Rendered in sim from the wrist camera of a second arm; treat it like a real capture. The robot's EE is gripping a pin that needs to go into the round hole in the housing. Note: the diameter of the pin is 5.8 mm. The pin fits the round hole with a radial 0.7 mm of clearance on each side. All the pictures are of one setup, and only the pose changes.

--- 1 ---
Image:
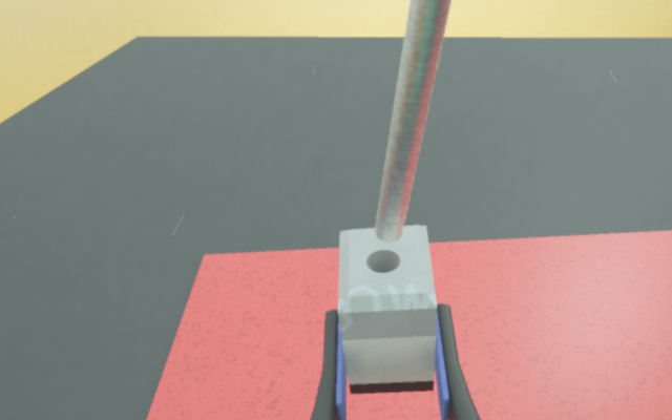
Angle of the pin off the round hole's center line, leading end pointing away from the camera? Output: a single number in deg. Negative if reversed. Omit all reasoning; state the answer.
6.1
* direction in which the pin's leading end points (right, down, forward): [-0.05, 0.58, 0.81]

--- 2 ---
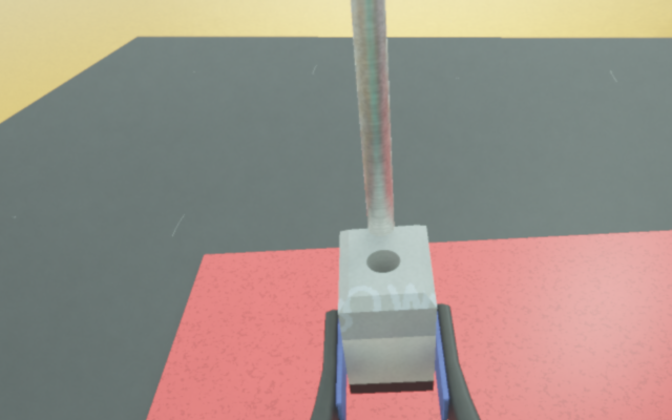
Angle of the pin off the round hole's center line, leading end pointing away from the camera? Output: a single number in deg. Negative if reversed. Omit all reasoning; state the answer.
-0.2
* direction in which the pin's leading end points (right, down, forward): [0.11, 0.67, 0.74]

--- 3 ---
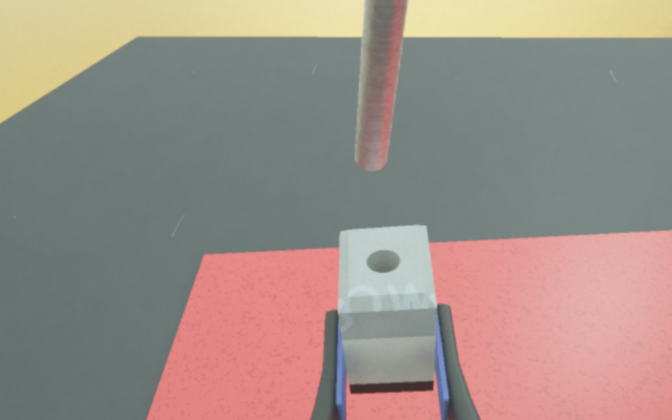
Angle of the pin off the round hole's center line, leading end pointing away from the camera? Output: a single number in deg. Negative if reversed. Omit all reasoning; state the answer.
16.8
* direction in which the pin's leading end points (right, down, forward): [-0.01, 0.42, 0.91]

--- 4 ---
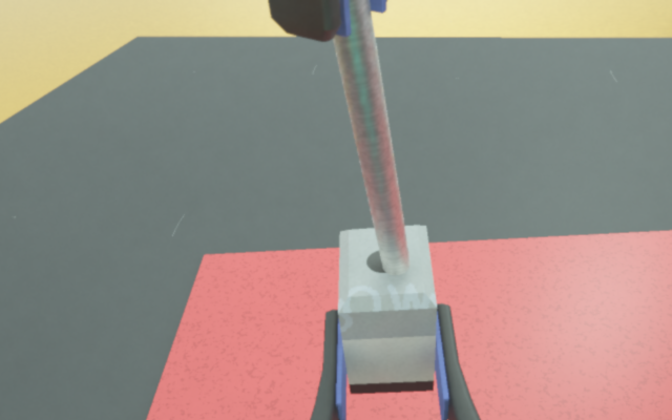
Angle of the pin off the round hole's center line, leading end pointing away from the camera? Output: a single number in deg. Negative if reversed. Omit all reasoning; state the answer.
6.8
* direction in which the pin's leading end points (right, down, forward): [0.20, 0.56, 0.80]

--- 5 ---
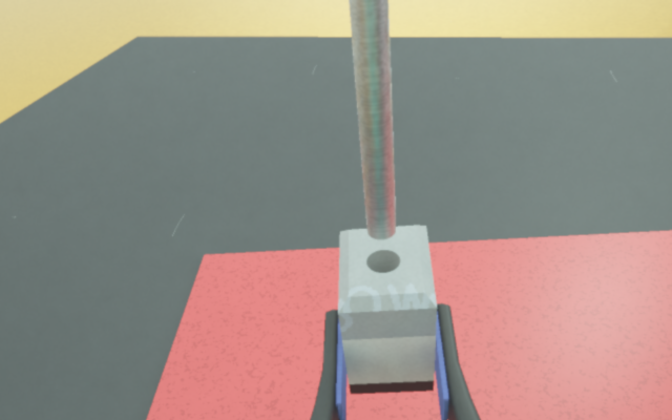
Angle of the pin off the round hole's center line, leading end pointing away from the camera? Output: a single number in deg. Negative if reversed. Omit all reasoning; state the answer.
0.0
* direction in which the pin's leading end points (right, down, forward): [0.10, 0.66, 0.74]

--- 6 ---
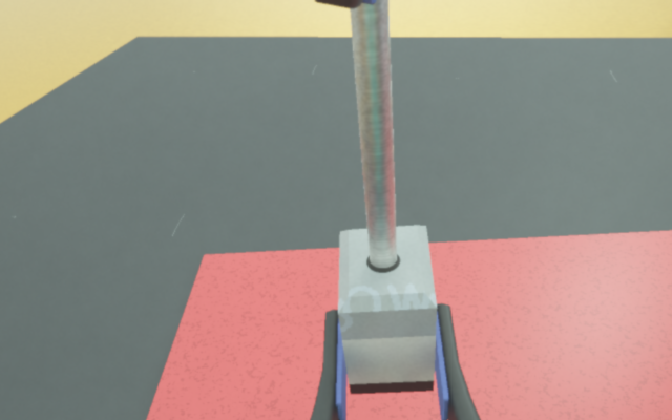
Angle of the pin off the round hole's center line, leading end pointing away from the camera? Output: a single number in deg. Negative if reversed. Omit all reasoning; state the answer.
0.0
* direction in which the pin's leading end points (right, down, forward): [0.10, 0.66, 0.74]

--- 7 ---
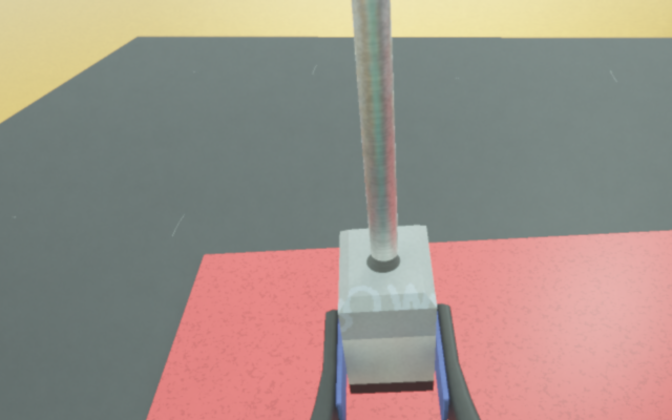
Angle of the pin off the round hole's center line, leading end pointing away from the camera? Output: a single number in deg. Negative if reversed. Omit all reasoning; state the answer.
0.0
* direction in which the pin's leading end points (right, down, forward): [0.10, 0.66, 0.74]

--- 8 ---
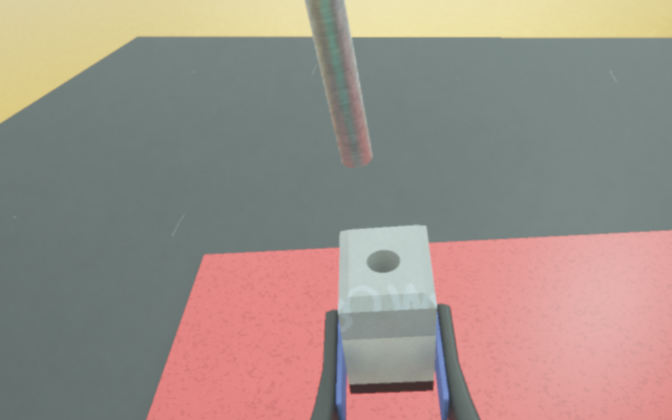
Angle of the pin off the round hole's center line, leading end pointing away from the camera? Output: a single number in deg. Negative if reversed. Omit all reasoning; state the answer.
6.0
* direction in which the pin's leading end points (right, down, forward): [0.19, 0.57, 0.80]
